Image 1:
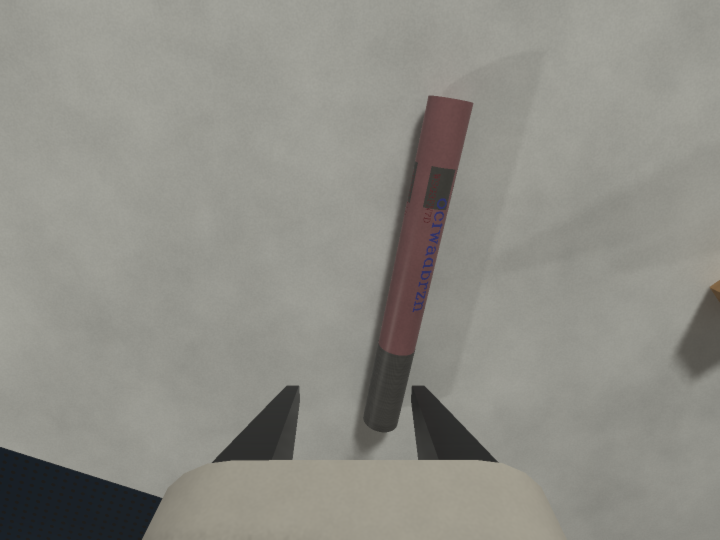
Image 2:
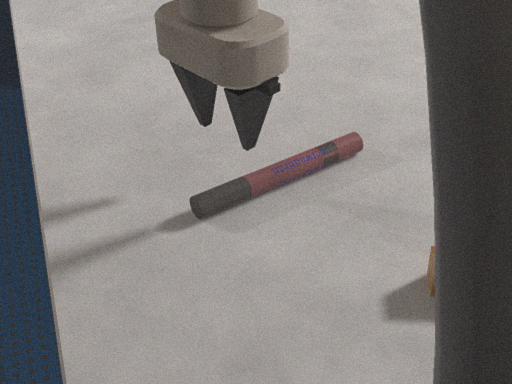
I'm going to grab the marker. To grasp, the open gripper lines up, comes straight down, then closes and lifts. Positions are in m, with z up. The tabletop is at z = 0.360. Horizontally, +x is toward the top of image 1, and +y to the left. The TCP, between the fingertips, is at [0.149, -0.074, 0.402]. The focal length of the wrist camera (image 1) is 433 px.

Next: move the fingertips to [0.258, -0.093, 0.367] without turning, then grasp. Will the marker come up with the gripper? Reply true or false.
false

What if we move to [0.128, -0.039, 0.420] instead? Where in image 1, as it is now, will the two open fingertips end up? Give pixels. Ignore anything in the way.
[191, 480] and [311, 480]
